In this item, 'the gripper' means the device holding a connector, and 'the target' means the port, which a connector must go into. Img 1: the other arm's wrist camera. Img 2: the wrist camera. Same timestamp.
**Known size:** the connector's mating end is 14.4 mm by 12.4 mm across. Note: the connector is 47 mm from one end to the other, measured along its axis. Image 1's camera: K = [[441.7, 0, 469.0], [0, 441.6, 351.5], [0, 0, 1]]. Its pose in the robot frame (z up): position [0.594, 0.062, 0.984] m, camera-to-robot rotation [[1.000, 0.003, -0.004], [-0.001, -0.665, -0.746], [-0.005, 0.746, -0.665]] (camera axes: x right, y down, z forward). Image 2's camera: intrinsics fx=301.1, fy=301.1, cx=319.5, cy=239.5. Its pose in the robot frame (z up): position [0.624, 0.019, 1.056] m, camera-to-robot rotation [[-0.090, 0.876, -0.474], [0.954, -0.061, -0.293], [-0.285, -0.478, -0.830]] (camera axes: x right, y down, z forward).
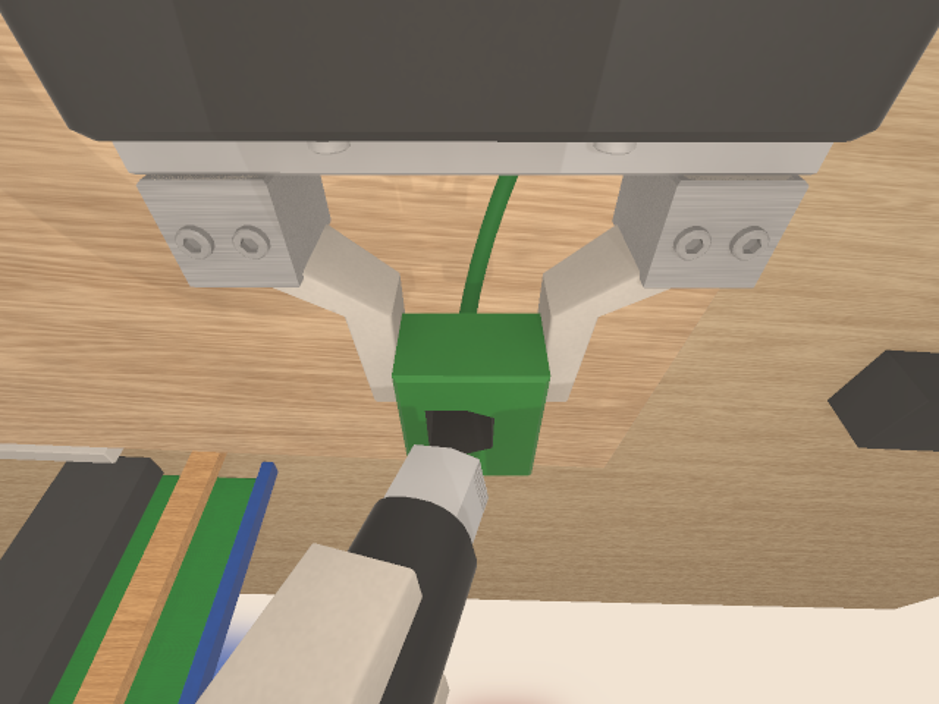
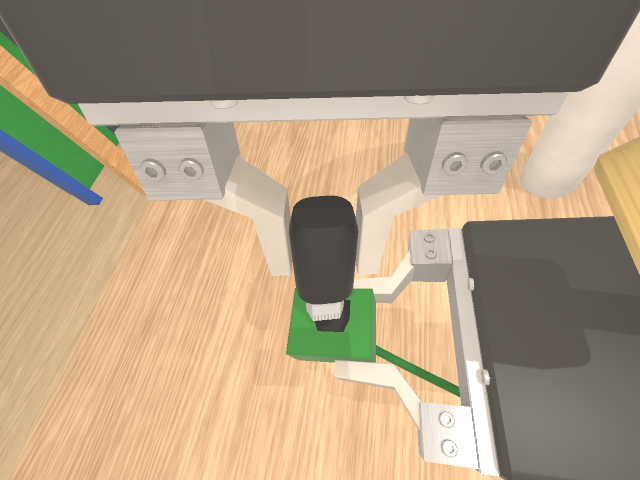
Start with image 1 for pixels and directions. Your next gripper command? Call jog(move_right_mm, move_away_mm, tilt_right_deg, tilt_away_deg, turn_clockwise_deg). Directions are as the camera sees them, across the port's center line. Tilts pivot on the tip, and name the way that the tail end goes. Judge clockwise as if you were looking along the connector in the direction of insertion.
jog(1.2, -1.0, 18, 10, 13)
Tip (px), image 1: (453, 474)
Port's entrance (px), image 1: (460, 433)
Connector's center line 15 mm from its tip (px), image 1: (422, 544)
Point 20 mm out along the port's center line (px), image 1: (458, 533)
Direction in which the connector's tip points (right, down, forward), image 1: [0.31, -0.54, 0.78]
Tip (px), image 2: (324, 306)
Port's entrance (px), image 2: (331, 315)
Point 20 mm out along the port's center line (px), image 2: (319, 299)
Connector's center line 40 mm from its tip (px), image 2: (323, 229)
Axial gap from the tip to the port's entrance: 0.85 cm
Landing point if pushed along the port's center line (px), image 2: (329, 312)
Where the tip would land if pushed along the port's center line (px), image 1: (454, 436)
